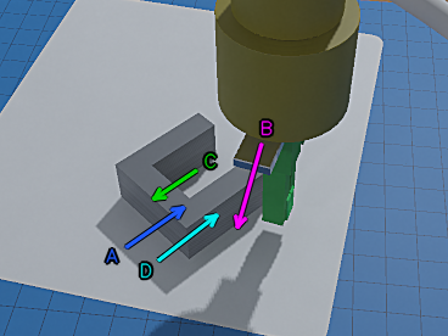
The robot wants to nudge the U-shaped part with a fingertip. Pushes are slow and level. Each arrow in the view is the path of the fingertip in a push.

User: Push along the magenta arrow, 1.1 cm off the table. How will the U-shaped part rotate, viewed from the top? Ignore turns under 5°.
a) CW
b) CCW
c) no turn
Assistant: a
